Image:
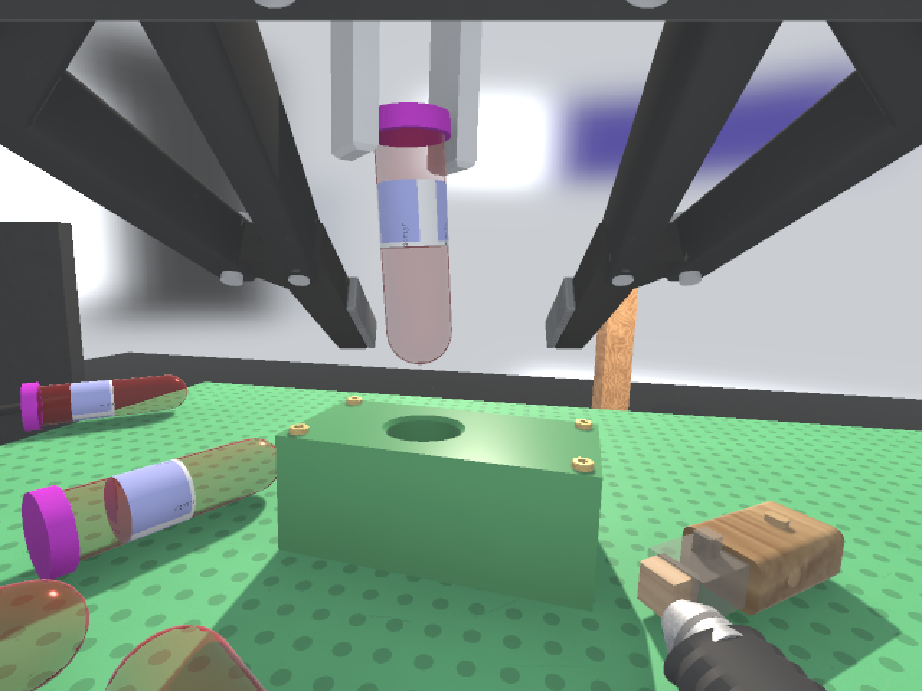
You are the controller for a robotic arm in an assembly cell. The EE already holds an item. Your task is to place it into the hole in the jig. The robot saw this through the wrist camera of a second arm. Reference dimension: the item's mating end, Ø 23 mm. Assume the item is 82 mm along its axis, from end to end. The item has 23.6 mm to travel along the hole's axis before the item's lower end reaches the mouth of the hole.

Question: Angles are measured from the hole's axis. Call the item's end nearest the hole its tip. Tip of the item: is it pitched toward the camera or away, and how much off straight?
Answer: Away, 2°
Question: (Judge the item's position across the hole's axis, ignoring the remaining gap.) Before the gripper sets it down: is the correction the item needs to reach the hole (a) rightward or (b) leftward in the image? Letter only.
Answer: a
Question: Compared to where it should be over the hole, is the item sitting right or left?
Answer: left
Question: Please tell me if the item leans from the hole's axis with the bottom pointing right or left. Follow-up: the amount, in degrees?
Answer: right, 4 degrees
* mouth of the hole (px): (423, 427)
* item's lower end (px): (421, 363)
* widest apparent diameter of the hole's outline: 74 px
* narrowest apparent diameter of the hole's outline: 24 px
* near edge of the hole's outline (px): (423, 439)
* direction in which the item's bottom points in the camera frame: [0.04, 0.98, 0.18]
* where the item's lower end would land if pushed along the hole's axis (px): (419, 427)
